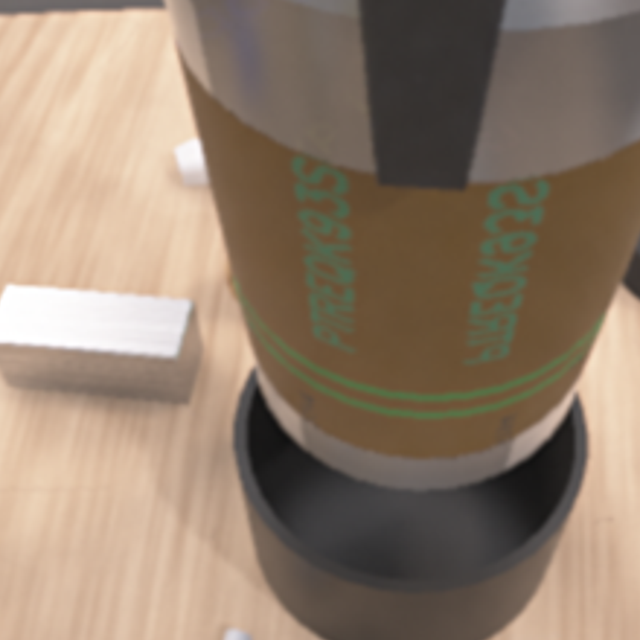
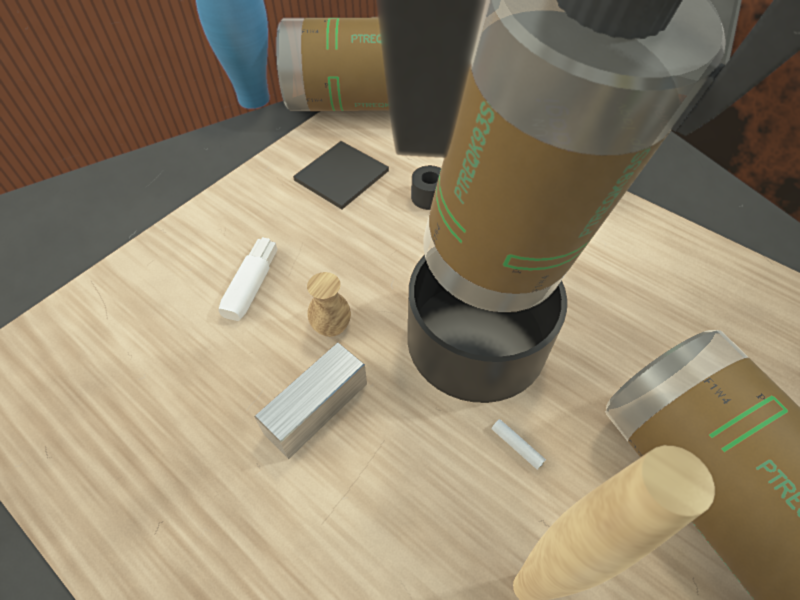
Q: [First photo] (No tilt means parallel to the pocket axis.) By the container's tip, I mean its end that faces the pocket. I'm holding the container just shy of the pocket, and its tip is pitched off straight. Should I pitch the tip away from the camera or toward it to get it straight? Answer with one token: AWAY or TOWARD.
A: TOWARD

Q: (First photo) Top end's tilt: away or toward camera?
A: toward

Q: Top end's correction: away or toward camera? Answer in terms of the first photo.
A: away

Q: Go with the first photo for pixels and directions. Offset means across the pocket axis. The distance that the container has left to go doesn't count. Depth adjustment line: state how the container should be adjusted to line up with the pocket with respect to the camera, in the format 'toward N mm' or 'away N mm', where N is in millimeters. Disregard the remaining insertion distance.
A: toward 1.7 mm

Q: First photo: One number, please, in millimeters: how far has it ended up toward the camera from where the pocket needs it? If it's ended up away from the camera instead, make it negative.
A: -1.7 mm
